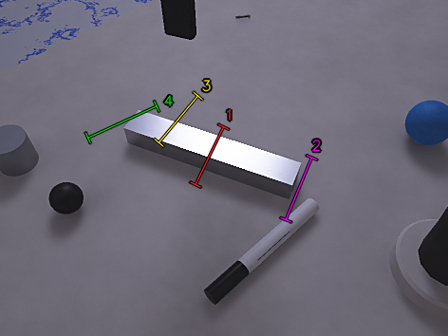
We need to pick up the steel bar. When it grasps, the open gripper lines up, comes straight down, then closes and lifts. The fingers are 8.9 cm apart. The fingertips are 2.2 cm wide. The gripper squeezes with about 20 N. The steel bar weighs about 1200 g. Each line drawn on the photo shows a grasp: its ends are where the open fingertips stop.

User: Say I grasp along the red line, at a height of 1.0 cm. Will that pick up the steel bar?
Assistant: Yes
